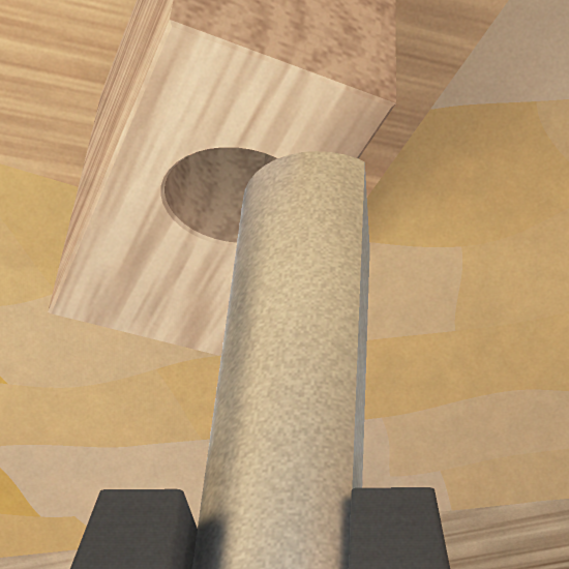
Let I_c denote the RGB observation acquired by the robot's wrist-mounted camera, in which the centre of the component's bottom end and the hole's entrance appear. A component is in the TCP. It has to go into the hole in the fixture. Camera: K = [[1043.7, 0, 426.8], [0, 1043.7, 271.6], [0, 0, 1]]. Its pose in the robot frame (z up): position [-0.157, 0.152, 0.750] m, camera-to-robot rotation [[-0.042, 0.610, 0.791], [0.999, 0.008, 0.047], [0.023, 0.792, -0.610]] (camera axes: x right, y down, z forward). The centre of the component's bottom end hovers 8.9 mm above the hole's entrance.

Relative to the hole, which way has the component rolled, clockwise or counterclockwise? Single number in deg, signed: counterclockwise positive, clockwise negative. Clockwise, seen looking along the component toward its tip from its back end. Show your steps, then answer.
Across its tip, its midline runs from (267, 203) to (378, 203)
Matched to the hole, that would run from (270, 185) to (372, 220)
So it's rolled about 28° counterclockwise
Answer: 28
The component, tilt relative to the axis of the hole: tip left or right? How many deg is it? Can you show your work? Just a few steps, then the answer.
Tip at (322, 203)
30 mm back along its center line: (306, 427)
If it were straight, that would be at (311, 431)
The difference has a component of 5.2 px left
At about 10.19 px/mm, that's 5.2 / 10.19 = 0.5 mm
Its back end leans asin(0.5 / 30) = 1° that way, so its tip points right
Answer: right, 1°
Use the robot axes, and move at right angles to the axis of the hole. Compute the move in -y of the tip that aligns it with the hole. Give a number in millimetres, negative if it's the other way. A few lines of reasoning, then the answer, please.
Move right ≈ -10.3 mm, along [0.13, 0.99, 0.00]
Move away from the camera ≈ 11.0 mm, along [0.99, -0.13, 0.00]
y: -10.3 × 0.99 + 11.0 × -0.13 = -11.6 mm
Answer: 11.6
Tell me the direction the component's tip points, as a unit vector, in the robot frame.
[0.03, 0.01, -1.00]
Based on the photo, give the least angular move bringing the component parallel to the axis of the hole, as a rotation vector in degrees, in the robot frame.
[-1, 2, 0]
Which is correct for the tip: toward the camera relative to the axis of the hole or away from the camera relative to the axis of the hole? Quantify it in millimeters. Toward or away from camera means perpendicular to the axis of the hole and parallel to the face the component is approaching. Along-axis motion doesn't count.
toward, 11.0 mm
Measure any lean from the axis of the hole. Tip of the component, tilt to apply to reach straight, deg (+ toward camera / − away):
2°
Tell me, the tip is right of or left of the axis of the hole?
right
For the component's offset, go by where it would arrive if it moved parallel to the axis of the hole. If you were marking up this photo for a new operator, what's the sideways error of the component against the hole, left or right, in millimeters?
Right, 10.3 mm
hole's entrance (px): (237, 200)
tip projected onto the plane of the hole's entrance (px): (325, 148)
